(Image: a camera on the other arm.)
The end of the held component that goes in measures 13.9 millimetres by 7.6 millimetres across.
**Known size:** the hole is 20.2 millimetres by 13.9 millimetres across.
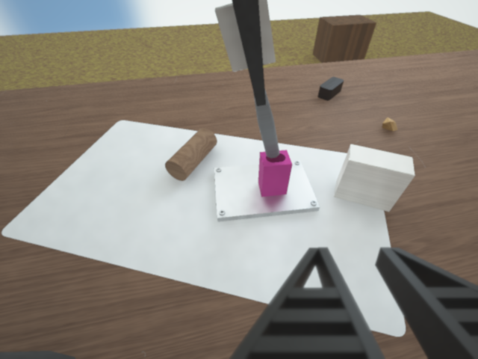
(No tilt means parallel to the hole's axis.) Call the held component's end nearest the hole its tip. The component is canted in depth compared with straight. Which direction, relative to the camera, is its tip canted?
Away from the camera
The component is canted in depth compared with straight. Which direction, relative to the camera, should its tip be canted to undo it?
Toward the camera
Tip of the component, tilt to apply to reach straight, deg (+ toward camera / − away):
11.8°
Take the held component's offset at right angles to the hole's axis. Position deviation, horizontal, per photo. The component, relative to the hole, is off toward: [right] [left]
Left
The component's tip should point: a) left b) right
a
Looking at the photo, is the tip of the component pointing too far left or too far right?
It's pointing too far right.
